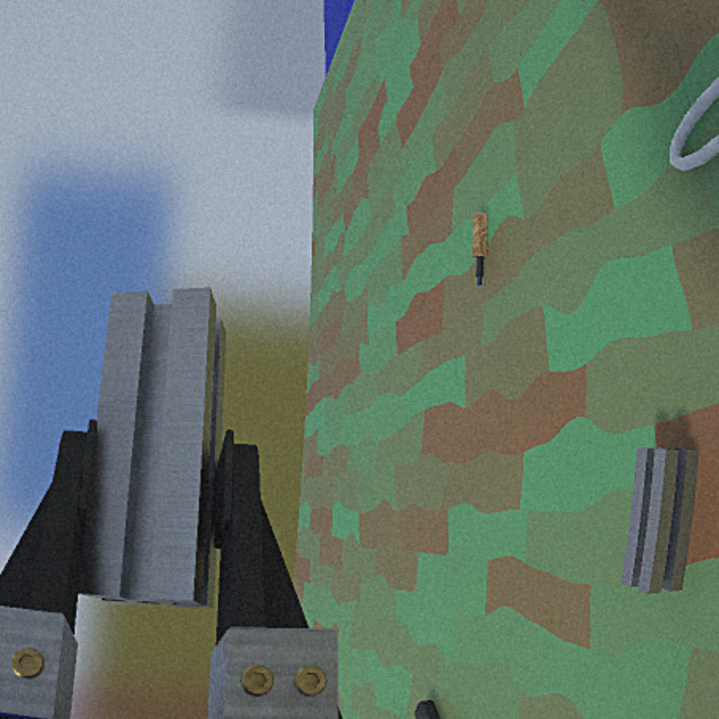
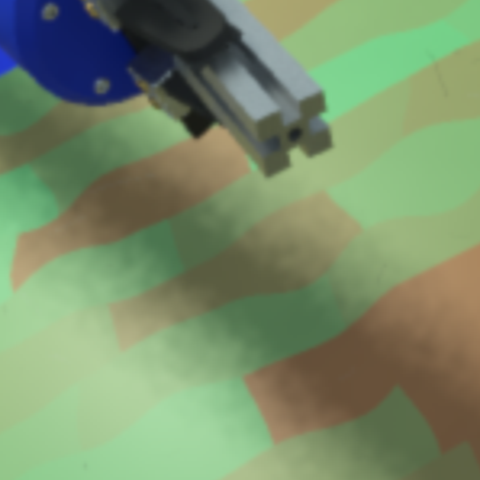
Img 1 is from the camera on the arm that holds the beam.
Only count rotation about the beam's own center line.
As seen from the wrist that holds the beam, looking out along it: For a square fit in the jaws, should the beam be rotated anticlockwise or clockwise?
clockwise
